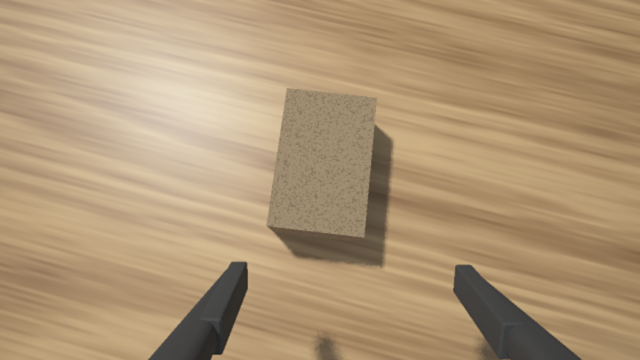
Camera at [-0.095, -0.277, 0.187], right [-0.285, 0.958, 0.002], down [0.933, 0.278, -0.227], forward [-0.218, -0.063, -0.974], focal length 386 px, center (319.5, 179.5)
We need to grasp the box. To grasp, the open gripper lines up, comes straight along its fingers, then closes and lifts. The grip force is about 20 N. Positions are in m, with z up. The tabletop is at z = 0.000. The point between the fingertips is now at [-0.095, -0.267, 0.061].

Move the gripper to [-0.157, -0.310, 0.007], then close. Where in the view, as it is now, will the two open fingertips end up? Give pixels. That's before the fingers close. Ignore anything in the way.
[225, 124] and [356, 126]

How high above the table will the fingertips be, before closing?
0.007 m

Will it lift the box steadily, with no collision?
No

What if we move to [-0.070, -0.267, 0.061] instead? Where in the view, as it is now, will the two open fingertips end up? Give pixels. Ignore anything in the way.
[221, 356] and [436, 359]

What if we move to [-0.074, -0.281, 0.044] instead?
[199, 321] and [385, 324]

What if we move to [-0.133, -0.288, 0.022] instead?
[245, 174] and [393, 176]
